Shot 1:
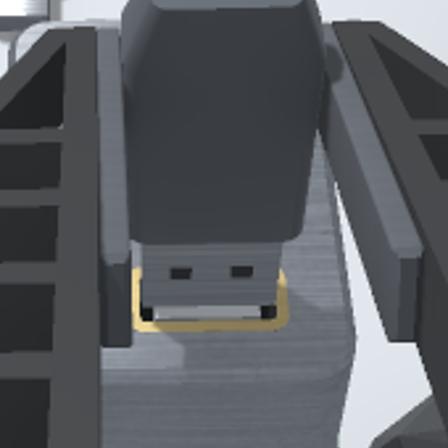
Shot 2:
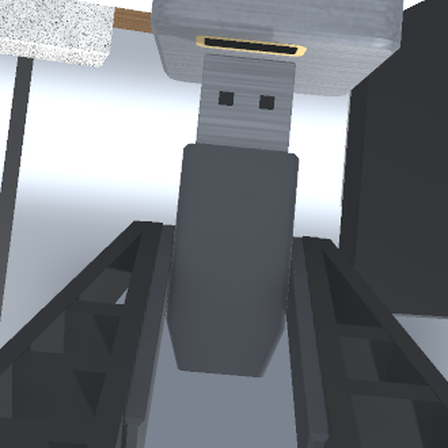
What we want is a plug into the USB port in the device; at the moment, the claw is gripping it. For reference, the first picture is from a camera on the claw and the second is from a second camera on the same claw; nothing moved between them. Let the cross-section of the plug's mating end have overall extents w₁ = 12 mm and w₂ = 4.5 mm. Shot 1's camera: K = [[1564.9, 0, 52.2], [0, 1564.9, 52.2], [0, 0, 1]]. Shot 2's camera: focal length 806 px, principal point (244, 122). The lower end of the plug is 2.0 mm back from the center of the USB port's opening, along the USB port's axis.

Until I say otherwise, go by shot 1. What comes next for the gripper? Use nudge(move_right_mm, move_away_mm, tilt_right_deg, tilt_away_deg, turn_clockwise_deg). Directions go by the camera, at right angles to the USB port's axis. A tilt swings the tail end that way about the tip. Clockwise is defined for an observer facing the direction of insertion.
nudge(0.1, 0.0, 0, 0, 0)
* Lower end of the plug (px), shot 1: (207, 286)
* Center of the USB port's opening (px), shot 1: (207, 298)
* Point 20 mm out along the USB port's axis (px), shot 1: (215, 164)
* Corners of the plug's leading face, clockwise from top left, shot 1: (140, 266), (271, 264), (276, 306), (141, 308)
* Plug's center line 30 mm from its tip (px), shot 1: (220, 70)
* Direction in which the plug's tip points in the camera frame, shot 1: [0.04, 0.66, 0.75]
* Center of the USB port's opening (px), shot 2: (250, 46)
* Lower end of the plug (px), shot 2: (249, 60)
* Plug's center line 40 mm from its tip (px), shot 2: (220, 369)
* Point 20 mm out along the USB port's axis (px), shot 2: (236, 196)
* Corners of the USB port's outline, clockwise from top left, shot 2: (204, 37), (298, 47), (294, 54), (204, 45)
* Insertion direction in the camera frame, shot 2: [0.09, -0.99, 0.12]
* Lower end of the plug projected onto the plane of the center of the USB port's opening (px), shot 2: (251, 46)
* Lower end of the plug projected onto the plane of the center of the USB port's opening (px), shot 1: (206, 298)
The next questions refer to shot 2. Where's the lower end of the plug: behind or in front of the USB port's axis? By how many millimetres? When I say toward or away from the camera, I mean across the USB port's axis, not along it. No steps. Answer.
0.0 mm
